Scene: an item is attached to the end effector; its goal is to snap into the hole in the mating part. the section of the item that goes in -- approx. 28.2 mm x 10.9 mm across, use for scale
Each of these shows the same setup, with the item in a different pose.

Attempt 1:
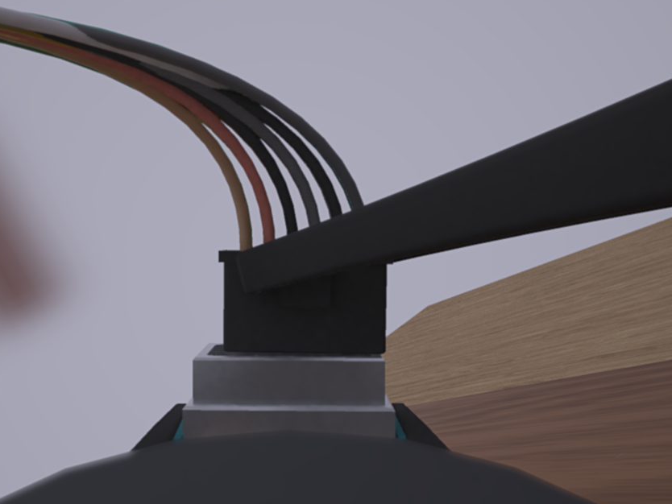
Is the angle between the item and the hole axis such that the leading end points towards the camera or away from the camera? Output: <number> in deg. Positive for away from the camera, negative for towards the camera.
0
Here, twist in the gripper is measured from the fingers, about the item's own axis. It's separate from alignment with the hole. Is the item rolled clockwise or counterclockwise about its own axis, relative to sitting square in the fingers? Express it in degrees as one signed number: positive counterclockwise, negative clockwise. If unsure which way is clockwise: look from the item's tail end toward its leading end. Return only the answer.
25
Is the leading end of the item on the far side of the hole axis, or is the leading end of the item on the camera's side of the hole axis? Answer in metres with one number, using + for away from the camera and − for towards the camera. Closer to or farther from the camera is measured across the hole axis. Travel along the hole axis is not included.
0.0001
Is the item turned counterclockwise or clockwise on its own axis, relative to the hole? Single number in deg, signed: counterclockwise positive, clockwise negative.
1
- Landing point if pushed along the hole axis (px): (303, 349)

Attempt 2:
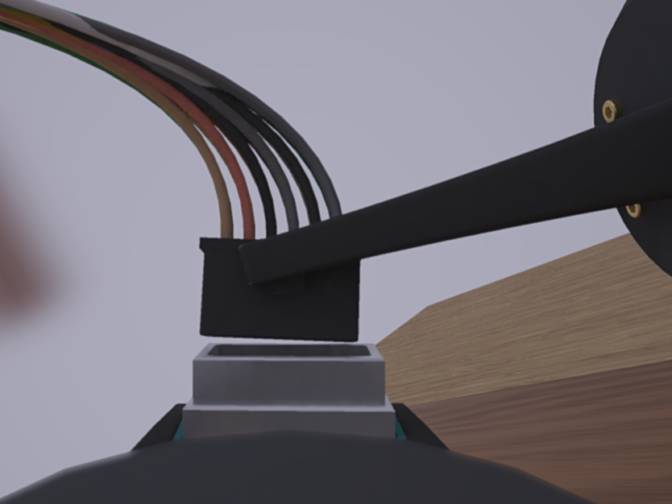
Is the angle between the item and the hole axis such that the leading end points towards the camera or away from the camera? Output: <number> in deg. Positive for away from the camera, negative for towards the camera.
-11
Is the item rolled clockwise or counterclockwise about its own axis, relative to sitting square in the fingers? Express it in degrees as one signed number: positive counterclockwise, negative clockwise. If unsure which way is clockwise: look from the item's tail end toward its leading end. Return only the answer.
0
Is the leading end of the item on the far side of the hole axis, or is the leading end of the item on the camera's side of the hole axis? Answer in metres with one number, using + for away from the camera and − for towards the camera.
0.0021
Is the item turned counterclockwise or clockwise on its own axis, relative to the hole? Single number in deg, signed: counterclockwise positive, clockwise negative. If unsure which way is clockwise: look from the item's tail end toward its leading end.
1
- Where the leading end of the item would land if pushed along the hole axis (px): (279, 347)

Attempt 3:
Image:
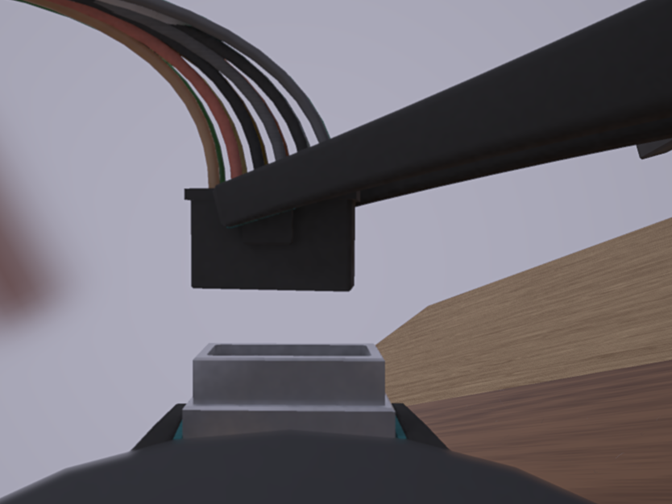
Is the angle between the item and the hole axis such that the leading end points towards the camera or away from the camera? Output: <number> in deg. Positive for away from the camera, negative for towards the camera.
1
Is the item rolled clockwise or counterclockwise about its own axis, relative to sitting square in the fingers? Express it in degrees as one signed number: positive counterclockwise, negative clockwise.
9
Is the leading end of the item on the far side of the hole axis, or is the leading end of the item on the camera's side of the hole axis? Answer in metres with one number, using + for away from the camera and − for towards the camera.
0.0002
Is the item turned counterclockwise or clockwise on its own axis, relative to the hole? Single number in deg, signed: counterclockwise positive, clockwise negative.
-8
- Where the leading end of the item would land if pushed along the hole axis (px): (274, 349)

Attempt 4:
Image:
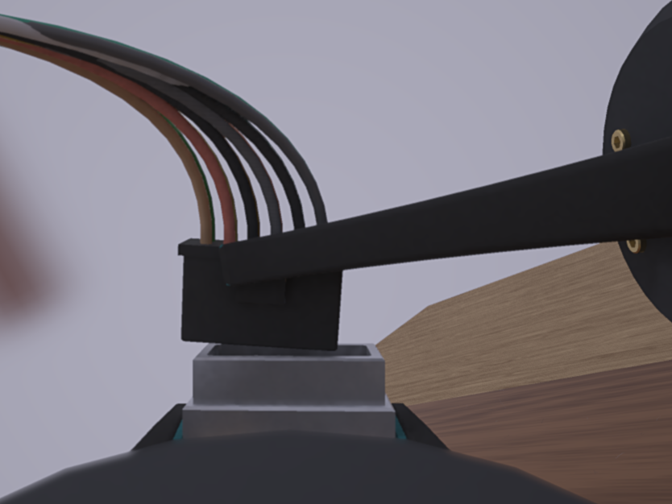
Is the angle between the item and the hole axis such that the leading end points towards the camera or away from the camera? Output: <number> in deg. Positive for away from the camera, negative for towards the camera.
6
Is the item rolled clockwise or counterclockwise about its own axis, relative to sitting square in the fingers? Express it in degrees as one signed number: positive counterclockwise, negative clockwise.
0
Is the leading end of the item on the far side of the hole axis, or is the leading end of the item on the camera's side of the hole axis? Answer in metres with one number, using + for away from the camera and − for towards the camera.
0.0036
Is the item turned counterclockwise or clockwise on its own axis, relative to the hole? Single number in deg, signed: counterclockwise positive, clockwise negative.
0
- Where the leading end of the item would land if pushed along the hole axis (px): (260, 346)

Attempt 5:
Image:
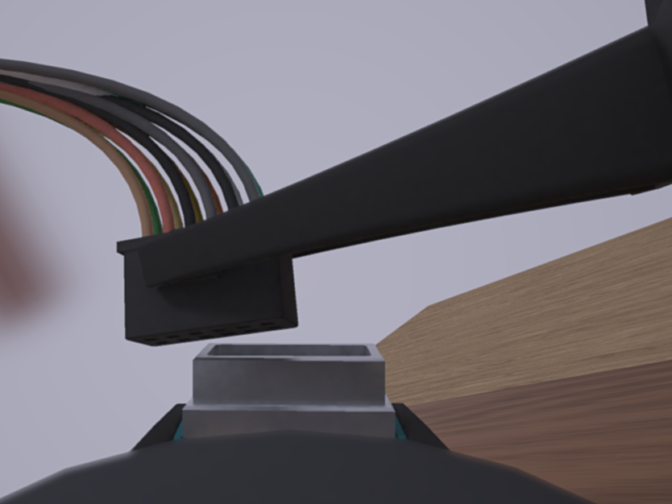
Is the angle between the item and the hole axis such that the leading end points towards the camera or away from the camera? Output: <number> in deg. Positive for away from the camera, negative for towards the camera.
-19
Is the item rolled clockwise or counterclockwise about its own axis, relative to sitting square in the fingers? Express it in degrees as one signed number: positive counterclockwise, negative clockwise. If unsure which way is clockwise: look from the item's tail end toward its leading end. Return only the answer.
12
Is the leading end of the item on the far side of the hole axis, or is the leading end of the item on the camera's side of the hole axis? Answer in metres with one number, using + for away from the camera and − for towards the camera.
-0.0050
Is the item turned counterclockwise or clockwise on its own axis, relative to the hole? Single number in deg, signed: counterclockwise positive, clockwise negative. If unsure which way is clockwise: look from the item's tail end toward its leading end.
-13
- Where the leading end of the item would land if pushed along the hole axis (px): (212, 356)

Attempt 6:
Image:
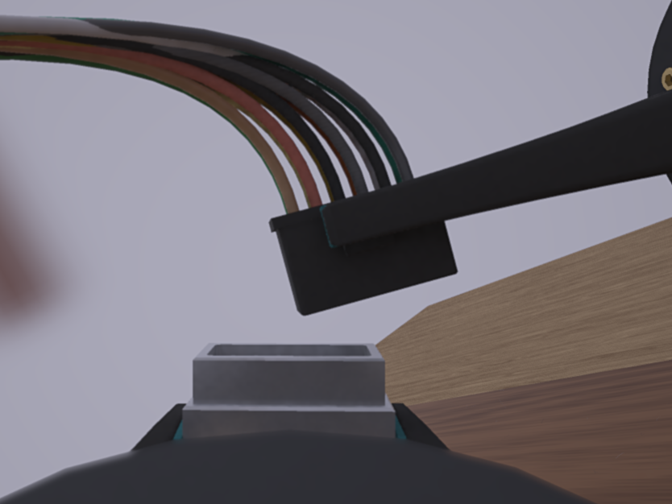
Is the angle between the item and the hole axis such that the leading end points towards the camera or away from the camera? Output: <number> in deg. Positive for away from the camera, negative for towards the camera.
0
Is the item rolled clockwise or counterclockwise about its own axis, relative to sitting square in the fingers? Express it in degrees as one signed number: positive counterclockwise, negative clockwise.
1
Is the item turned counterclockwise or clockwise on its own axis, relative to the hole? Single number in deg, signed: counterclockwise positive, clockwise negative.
6
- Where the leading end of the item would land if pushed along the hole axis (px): (374, 350)

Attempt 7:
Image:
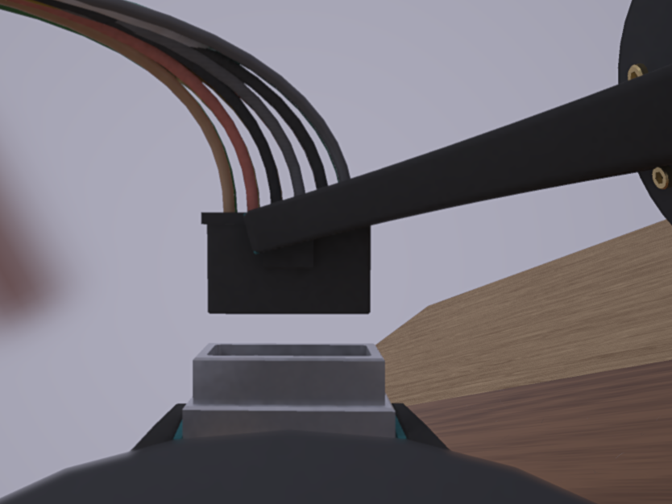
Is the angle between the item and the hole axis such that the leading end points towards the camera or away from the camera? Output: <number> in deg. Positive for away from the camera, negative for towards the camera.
0
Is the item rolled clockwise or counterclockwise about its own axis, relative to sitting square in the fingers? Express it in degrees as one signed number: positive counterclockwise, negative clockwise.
0
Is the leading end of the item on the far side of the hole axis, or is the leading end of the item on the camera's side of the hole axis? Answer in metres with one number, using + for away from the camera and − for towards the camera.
0.0000
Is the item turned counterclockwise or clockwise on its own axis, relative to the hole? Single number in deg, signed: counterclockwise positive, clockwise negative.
0
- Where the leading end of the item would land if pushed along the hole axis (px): (289, 350)

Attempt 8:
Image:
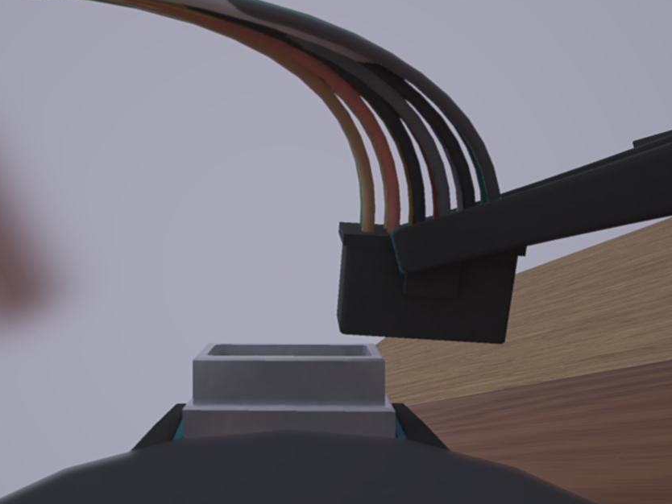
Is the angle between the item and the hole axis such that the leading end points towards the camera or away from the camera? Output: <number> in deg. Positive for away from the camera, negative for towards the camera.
11
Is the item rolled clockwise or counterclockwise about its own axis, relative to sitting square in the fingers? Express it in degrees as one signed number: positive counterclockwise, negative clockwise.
0
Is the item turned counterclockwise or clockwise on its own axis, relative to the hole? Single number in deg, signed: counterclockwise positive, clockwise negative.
1
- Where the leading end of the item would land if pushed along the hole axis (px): (416, 351)
